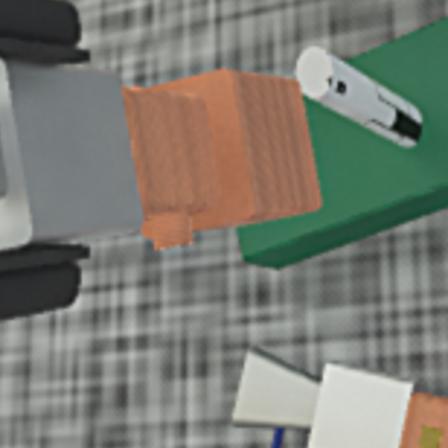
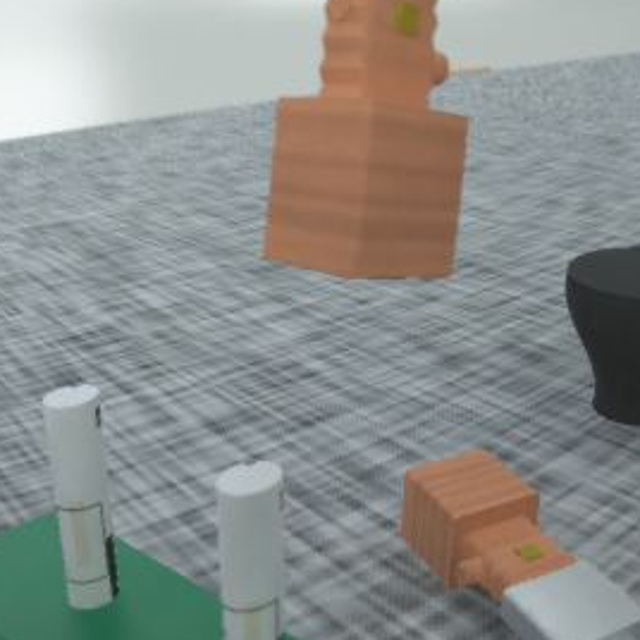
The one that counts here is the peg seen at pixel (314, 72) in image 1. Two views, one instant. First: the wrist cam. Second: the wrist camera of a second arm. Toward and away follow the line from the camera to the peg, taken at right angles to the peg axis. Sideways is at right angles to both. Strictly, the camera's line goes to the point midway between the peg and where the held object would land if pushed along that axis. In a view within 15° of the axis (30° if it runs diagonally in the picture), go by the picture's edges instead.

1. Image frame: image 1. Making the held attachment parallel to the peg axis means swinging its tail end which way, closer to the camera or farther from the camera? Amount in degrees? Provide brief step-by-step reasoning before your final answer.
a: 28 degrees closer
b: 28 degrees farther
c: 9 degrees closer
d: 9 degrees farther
Leading end at [259, 154]
50 mm back along its center line: [39, 154]
If it were straight, that would be at [16, 55]
The difference has a component of 55.9 px closer to the camera
At about 6.96 px/mm, that's 55.9 / 6.96 = 8.0 mm
Its tail end leans asin(8.0 / 50) = 9° that way, so its leading end points farther from the camera
So: d

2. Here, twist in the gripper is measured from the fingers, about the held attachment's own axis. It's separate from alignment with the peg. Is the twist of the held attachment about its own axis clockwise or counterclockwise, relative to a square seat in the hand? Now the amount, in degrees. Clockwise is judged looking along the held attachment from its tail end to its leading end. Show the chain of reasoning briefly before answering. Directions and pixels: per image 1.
Across its leading end, its midline runs from [248, 89] to [271, 219]
Square in the fingers, that would run from [259, 88] to [259, 220]
So it's rolled about 11° counterclockwise
So: Counterclockwise, 11 degrees

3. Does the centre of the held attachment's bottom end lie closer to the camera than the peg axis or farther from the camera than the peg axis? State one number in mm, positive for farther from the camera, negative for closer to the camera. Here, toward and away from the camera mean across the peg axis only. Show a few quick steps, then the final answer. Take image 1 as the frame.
Image 1: leading end at [259, 154], peg at [314, 72]
Image 2: leading end at [357, 267], peg at [249, 477]
Let g be the gap along the axis, d the offset away from image 1's camera, and s the offset downward in image 1
s ≈ 15.4 mm
In image 1 it looks 0.9 mm out along the axis: 0.55 g + 0.83 d - 0.06 s = 0.9
In image 2 it looks 25.8 mm out along the axis: 0.86 g - 0.5 d + 0.02 s = 25.8
Solving: g = 22.3 mm, d = -12.6 mm
So: -12.6

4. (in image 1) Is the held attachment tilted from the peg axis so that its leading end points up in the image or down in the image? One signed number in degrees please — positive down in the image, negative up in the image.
-9

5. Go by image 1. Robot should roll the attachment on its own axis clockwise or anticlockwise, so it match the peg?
anticlockwise

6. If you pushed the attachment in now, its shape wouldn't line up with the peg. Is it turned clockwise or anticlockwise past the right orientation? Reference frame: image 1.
It's turned clockwise past it.
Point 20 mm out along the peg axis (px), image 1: [251, 36]
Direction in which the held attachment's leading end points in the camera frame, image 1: [0.35, 0.00, 0.94]
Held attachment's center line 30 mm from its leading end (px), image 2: [380, 34]
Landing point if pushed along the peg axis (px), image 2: [357, 423]
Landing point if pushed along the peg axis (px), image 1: [330, 183]
